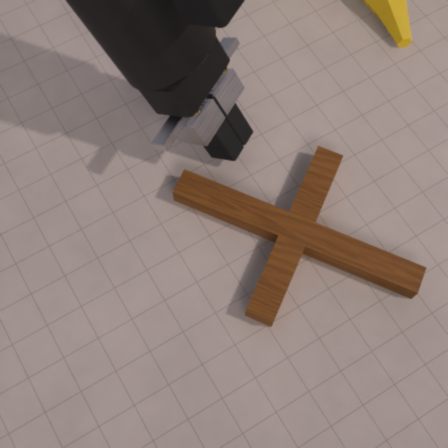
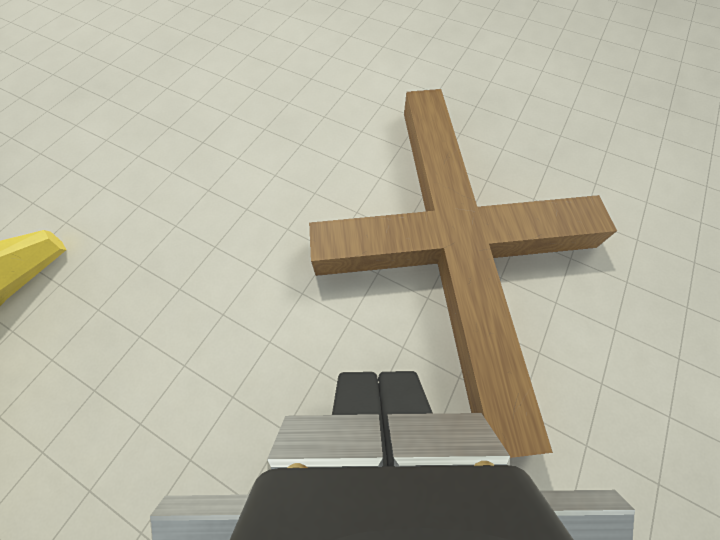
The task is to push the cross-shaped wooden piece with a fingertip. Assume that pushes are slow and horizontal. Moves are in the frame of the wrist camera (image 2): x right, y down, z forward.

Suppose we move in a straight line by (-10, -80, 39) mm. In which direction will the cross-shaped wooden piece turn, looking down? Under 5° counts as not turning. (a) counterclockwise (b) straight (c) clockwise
c

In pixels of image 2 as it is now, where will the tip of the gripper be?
(351, 190)

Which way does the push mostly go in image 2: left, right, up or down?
up

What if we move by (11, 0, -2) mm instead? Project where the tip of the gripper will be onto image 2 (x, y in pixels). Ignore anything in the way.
(411, 404)

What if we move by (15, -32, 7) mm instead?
(419, 305)

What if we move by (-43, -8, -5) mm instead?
(246, 381)
